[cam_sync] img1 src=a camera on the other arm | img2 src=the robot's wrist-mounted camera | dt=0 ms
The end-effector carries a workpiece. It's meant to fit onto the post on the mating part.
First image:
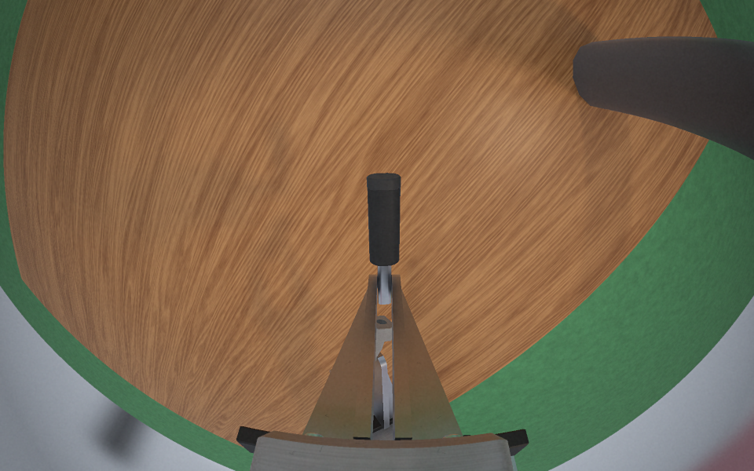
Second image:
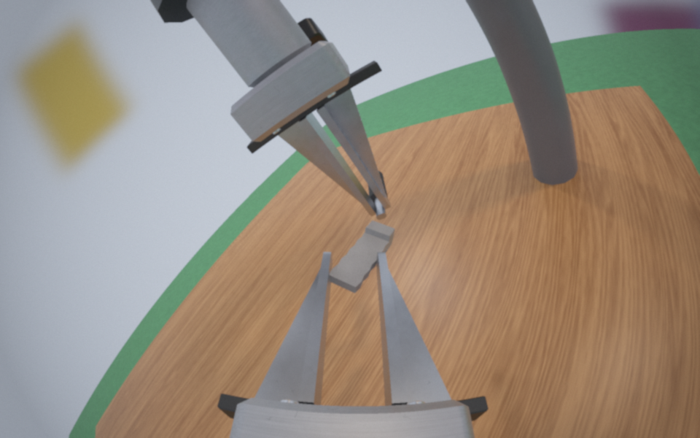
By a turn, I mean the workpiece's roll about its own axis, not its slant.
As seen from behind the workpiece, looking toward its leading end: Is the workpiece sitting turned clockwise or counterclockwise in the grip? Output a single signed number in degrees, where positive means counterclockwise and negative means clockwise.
-6.2
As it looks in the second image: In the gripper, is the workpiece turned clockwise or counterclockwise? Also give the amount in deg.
Clockwise, 6.2 degrees
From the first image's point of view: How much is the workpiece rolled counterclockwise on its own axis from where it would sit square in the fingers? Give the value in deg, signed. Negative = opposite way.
6.2
